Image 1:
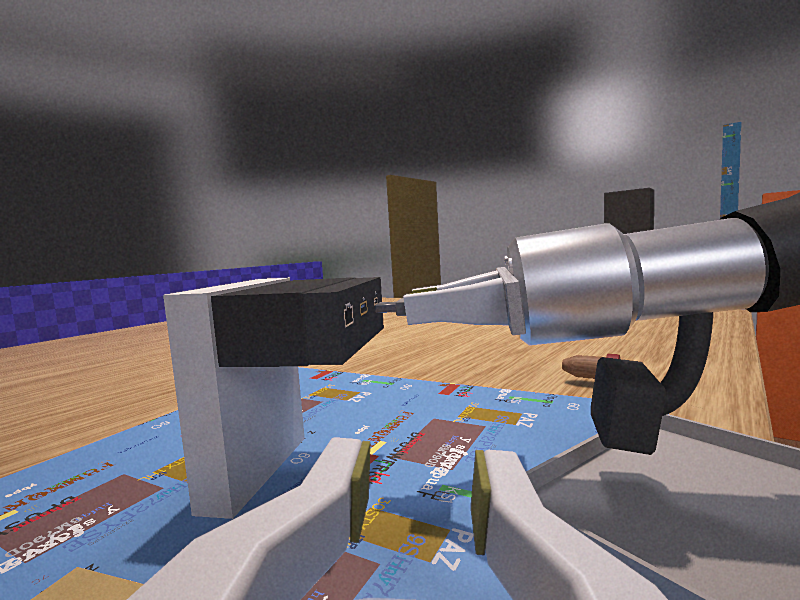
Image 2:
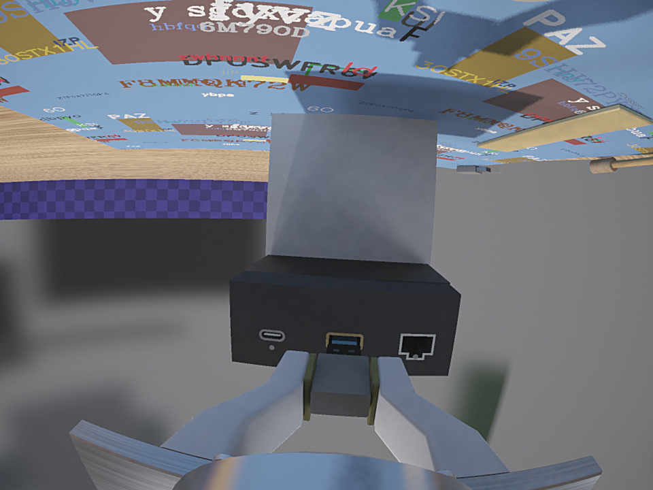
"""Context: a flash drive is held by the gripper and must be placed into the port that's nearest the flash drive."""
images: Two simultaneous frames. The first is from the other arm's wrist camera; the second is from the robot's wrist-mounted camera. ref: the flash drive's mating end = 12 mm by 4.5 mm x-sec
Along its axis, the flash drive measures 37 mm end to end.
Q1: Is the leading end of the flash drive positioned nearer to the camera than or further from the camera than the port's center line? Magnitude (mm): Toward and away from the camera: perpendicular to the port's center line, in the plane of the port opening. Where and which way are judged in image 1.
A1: 0.0 mm
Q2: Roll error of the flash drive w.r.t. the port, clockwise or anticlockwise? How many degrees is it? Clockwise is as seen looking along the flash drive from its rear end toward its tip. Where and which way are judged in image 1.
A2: 0 deg
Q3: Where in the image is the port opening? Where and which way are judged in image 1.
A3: (363, 307)
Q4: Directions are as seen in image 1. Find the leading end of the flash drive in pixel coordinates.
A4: (377, 307)
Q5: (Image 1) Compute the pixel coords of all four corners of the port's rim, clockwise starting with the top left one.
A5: (360, 305), (366, 302), (366, 310), (361, 313)
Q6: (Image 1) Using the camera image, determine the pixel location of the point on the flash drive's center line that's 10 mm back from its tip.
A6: (395, 307)
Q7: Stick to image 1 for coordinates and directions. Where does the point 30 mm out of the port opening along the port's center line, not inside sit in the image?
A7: (416, 306)
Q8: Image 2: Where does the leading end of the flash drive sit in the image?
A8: (343, 349)
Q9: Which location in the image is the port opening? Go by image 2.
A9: (344, 341)
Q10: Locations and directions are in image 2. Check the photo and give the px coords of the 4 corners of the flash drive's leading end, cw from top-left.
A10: (327, 343), (360, 345), (359, 356), (327, 354)
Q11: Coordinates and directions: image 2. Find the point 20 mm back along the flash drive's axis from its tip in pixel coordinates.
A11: (342, 376)
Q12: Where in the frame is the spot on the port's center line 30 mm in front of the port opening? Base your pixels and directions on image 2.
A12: (341, 379)
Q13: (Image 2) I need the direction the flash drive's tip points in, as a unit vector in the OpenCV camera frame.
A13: [0.08, -0.12, 0.99]
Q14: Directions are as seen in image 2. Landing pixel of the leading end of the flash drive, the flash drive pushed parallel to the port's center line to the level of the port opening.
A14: (344, 341)
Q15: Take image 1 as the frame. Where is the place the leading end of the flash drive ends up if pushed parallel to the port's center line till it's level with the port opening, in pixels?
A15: (363, 307)
